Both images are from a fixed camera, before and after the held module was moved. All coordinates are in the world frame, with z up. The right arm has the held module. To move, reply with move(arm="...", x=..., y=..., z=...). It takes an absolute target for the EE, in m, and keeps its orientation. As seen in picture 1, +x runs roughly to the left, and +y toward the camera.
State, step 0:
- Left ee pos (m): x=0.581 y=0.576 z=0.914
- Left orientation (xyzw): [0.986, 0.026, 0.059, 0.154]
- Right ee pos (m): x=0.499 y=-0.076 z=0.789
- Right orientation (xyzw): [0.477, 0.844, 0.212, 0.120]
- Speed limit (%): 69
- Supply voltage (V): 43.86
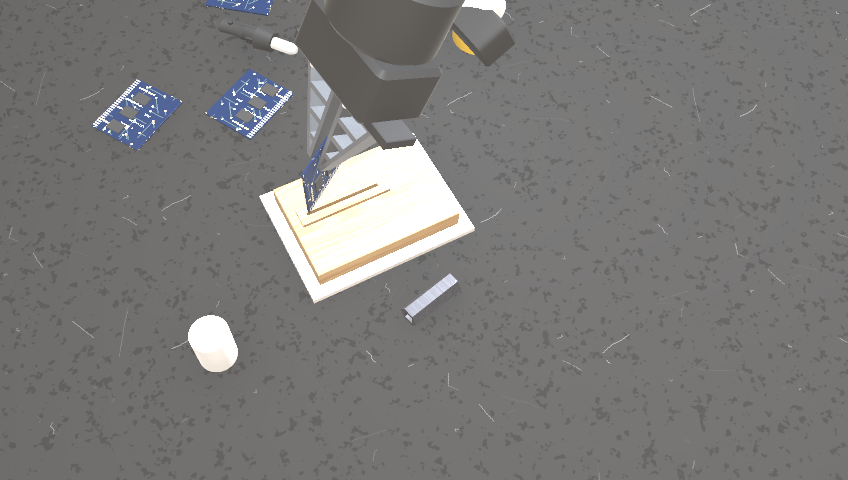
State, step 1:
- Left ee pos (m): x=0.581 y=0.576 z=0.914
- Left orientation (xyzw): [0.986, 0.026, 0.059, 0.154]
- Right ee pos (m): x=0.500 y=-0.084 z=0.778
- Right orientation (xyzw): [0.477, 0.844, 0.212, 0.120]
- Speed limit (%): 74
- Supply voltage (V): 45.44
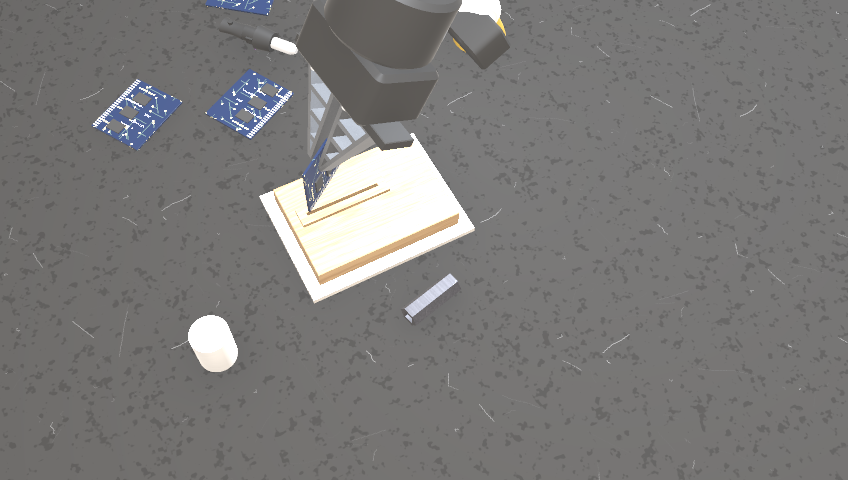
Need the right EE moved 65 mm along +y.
move(arm="right", x=0.500, y=-0.019, z=0.778)
